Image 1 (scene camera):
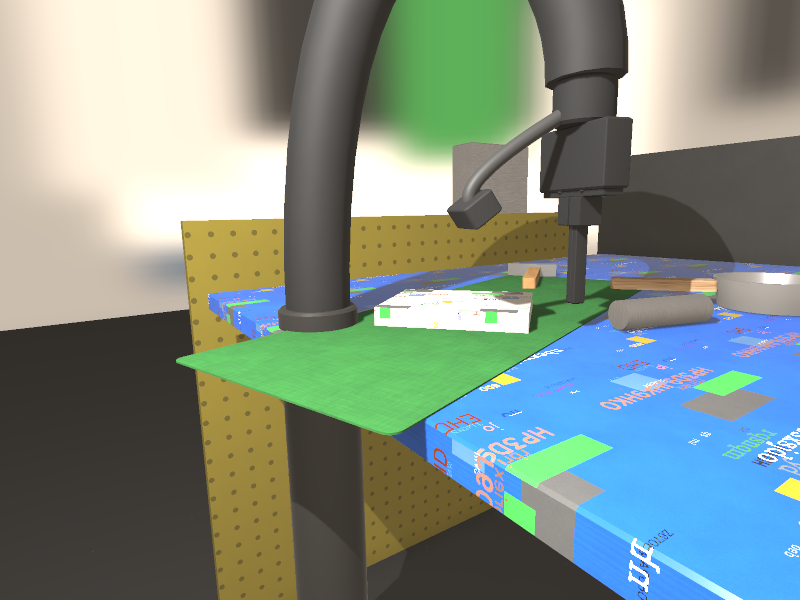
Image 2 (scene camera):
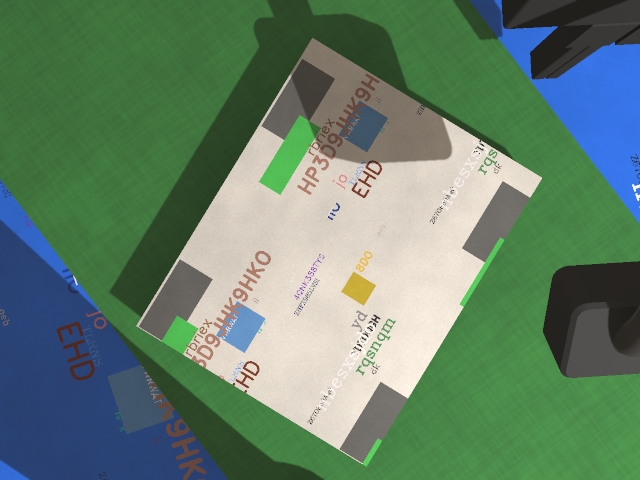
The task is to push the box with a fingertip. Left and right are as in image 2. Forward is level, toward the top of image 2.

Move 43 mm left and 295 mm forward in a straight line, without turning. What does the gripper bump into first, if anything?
The pan
